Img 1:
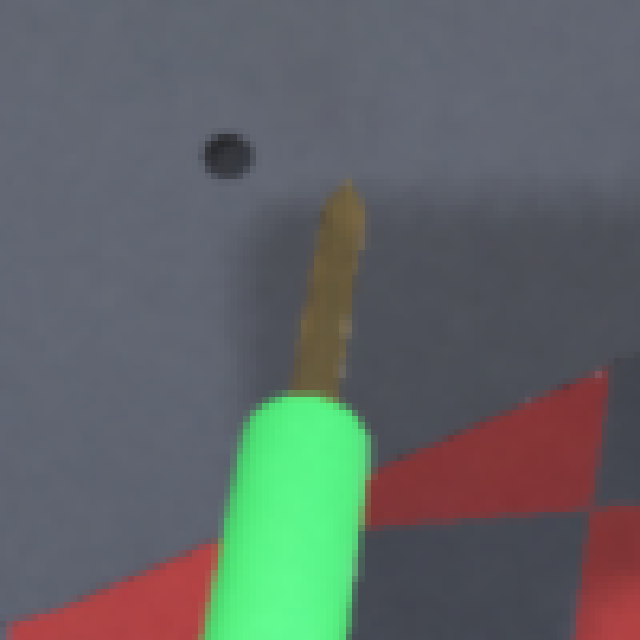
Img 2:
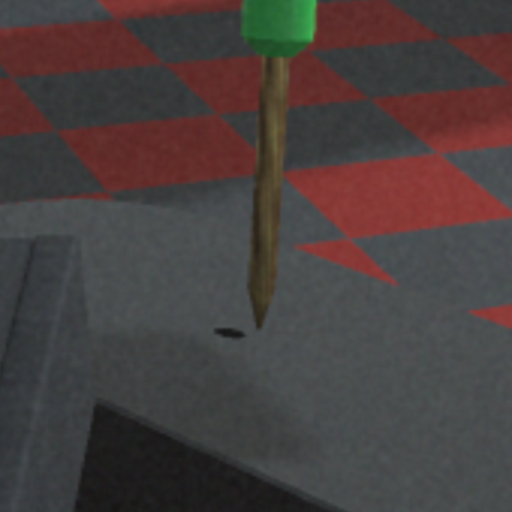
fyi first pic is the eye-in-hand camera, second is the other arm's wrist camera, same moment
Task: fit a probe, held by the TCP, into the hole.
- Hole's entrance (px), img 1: (228, 157)
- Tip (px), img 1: (348, 180)
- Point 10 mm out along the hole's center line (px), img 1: (228, 230)
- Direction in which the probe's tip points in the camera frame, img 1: [0.13, -0.60, 0.79]
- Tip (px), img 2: (258, 329)
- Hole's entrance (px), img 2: (229, 333)
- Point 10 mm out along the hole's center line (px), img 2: (246, 236)
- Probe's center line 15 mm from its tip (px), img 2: (268, 175)
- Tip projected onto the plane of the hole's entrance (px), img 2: (253, 358)
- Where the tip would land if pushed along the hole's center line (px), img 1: (346, 160)

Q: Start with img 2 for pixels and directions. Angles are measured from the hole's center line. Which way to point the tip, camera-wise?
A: Away from the camera.

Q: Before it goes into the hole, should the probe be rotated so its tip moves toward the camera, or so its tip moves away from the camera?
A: It should be rotated so its tip moves away from the camera.

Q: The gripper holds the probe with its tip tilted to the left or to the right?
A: The tip is tilted to the right.

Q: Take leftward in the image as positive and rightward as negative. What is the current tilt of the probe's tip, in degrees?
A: -6.4°

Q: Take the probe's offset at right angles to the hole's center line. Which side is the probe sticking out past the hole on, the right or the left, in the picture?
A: right

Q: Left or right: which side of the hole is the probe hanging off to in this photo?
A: right

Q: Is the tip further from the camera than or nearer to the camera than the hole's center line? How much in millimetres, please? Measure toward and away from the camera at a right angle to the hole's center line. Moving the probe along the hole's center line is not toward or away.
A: 7.2 mm nearer
